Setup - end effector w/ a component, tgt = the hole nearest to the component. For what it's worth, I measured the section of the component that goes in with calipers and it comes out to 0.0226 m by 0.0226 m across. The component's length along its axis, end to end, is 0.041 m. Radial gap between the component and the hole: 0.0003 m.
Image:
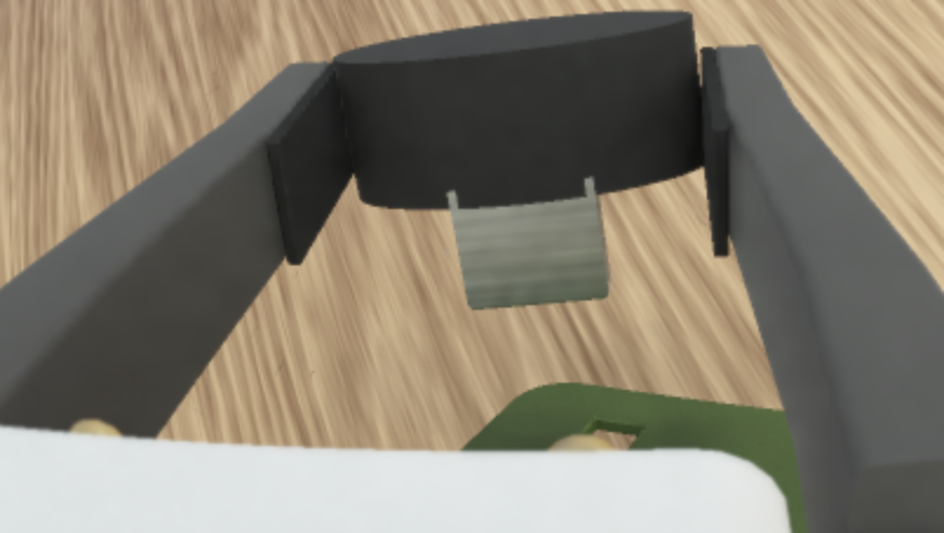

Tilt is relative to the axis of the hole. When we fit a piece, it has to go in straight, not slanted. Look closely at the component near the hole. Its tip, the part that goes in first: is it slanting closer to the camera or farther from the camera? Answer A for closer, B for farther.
B

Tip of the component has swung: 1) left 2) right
2

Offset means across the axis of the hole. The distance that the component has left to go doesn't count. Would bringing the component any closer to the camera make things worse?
No

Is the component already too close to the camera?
No

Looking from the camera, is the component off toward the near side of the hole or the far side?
Far side

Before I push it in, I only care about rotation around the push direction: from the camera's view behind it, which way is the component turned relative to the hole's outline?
Counterclockwise

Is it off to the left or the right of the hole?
left
